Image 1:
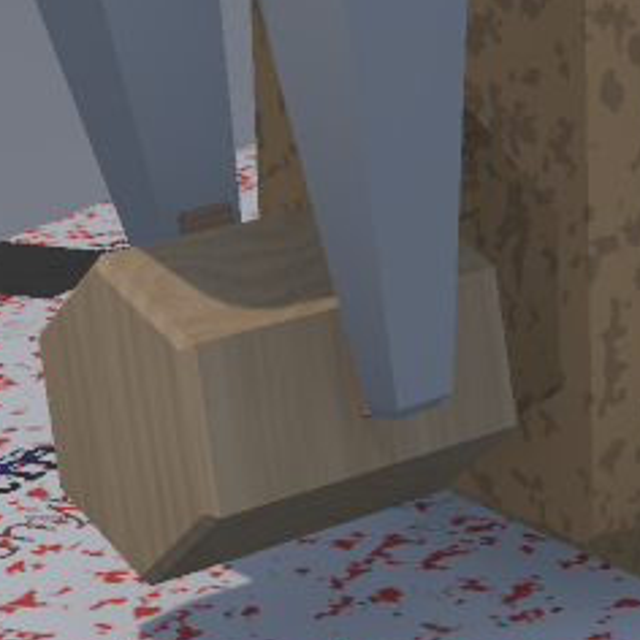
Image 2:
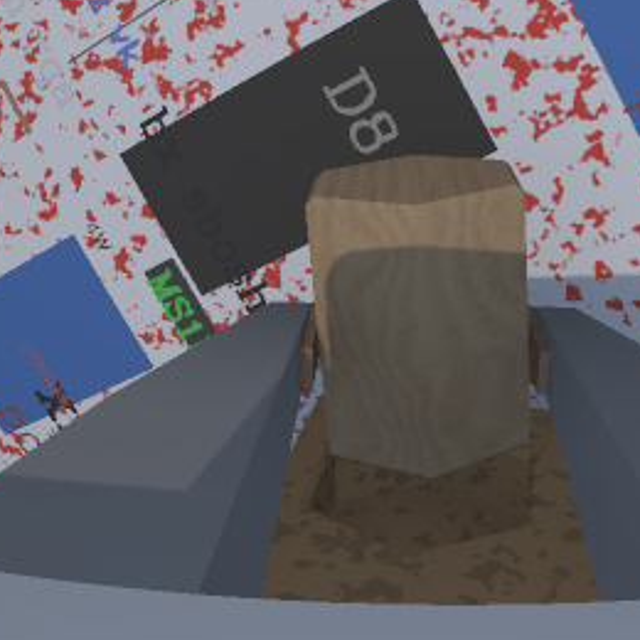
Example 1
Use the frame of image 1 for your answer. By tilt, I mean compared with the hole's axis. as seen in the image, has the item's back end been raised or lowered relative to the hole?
it's been lowered.

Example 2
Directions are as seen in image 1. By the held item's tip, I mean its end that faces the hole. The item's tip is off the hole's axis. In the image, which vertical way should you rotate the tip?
Down

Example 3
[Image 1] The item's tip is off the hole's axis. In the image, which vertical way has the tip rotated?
Up

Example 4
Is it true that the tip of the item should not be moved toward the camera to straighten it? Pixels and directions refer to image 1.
No

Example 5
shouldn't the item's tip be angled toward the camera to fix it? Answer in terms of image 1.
yes

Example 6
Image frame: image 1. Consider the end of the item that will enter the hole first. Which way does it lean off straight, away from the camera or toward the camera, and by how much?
Away from the camera, 4.0°

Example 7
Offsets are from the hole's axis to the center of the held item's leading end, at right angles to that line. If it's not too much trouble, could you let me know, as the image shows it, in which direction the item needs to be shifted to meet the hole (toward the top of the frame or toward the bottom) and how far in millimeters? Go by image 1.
Toward the top of the frame, 7 mm

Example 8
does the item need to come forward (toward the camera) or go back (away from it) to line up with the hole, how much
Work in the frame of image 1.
forward, 2 mm

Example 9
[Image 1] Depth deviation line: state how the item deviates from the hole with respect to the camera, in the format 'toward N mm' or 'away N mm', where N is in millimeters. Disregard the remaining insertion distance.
away 2 mm

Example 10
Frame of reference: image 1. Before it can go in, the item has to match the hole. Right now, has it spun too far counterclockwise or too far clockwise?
counterclockwise

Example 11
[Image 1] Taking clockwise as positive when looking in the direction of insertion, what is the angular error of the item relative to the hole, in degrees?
-9.0°
